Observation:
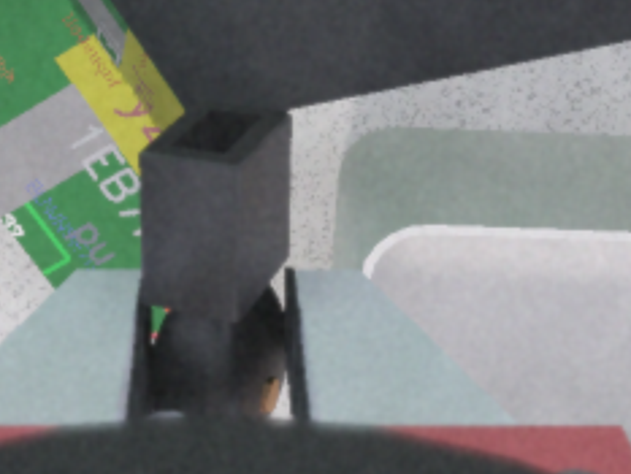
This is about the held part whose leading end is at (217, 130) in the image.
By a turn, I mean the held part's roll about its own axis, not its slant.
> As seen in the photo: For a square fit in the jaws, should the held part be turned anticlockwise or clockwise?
Anticlockwise
